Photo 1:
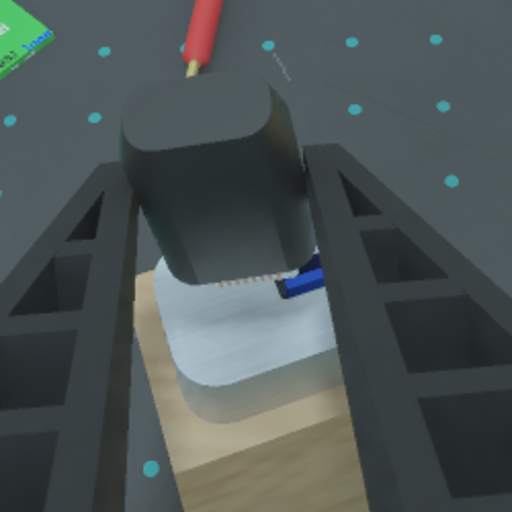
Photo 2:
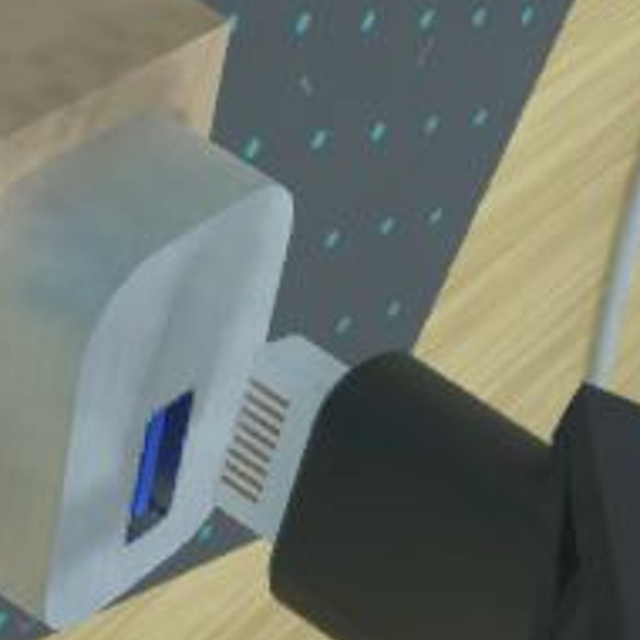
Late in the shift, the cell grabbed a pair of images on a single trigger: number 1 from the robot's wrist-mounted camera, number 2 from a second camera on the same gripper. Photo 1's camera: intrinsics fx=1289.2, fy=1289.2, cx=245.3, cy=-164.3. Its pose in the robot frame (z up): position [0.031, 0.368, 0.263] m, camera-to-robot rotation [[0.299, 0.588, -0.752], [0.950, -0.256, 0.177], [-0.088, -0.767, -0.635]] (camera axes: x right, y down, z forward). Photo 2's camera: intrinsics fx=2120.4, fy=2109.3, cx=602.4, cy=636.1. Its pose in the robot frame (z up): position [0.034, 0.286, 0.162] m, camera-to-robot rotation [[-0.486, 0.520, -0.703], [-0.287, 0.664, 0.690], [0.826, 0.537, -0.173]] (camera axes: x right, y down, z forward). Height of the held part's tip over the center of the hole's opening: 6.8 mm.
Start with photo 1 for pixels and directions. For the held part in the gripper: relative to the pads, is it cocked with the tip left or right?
right

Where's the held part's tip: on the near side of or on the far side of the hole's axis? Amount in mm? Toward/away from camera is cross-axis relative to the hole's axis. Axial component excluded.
2.4 mm to the near side

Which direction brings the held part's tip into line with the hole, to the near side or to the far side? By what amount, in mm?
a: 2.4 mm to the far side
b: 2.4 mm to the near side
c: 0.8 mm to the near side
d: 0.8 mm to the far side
a

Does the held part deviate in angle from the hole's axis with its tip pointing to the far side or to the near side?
far side

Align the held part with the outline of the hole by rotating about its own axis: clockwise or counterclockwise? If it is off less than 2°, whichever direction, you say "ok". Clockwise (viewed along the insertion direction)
counterclockwise

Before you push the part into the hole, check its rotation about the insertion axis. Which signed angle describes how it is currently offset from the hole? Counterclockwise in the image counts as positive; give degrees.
-13°

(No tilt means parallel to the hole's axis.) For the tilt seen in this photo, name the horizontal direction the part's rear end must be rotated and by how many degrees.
Right, 4°

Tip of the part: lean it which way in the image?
Left
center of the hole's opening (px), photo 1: (320, 269)
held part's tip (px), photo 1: (249, 266)
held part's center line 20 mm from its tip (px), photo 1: (227, 199)
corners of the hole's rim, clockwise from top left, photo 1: (269, 268), (358, 239), (372, 270), (281, 301)
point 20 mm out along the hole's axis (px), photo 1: (313, 184)
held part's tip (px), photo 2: (254, 418)
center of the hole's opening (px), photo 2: (158, 468)
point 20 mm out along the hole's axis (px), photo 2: (378, 613)
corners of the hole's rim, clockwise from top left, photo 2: (148, 418), (195, 385), (168, 515), (123, 549)
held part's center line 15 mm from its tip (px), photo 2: (416, 529)
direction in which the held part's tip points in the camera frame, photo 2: [-0.78, -0.53, 0.33]
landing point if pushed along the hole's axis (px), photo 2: (176, 368)
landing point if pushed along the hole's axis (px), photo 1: (253, 293)

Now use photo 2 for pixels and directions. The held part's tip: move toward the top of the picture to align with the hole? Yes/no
no

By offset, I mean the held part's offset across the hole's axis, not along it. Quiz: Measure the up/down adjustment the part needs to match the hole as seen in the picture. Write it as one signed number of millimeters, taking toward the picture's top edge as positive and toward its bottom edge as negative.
-6.7 mm
